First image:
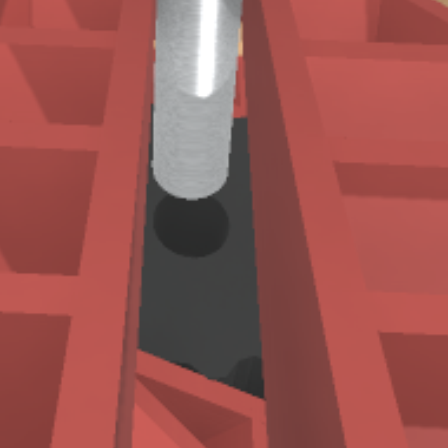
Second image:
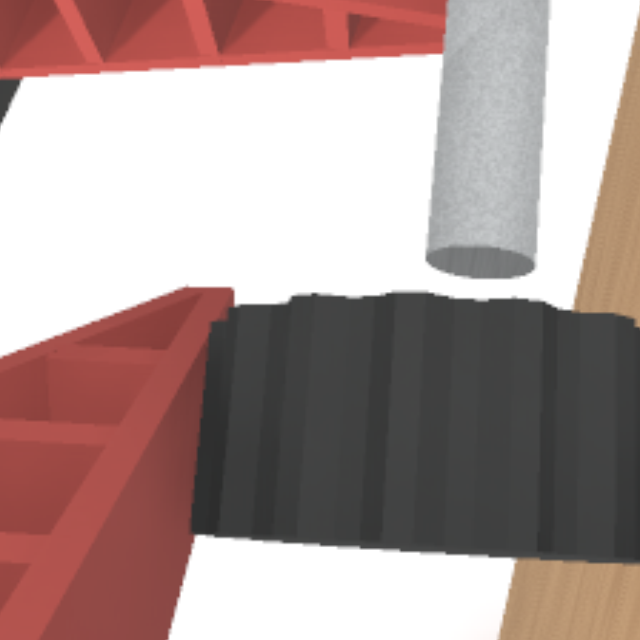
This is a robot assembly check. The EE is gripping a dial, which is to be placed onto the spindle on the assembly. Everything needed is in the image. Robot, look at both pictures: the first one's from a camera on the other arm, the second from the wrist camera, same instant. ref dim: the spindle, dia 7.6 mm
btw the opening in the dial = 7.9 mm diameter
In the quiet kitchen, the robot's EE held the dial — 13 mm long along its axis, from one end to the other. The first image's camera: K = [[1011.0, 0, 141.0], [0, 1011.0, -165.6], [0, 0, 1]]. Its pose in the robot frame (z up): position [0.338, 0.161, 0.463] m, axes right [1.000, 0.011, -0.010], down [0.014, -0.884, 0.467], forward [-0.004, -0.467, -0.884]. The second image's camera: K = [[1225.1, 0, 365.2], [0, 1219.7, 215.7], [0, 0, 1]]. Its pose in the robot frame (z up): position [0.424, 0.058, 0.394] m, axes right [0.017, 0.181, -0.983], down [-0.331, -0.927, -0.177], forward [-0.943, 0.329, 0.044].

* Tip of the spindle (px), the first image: (190, 167)
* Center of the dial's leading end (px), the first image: (191, 222)
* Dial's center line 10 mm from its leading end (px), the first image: (182, 278)
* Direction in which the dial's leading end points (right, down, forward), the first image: [0.07, -0.82, -0.57]
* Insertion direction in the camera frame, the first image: [0.01, -0.84, -0.54]
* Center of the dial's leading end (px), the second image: (445, 343)
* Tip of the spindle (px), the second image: (480, 263)
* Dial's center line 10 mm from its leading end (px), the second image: (438, 495)
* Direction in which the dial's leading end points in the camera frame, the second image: [0.06, -0.96, 0.28]
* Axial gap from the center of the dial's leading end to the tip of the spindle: 6.0 mm
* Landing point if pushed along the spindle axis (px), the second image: (452, 259)
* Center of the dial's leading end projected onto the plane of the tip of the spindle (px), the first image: (193, 183)
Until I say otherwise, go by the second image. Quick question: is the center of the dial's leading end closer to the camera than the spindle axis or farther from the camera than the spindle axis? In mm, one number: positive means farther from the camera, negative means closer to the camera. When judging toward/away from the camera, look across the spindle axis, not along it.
-0.4
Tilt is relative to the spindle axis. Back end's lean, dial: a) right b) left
a
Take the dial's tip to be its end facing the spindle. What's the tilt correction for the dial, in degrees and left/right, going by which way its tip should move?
2° right
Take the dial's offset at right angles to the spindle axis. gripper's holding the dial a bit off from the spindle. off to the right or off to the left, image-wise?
to the left
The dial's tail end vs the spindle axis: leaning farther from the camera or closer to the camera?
Farther
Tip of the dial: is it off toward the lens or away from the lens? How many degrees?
Toward the lens, 4°
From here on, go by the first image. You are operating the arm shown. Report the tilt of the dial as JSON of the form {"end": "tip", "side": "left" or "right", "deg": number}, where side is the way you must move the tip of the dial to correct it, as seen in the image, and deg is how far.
{"end": "tip", "side": "left", "deg": 4}
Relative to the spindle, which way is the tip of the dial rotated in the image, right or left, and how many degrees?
Right, 4 degrees
